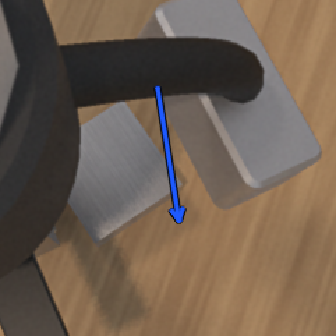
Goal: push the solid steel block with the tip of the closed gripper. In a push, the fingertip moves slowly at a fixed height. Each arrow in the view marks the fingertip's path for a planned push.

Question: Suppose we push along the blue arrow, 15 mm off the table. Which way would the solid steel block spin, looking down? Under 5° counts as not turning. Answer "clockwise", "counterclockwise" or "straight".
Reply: clockwise
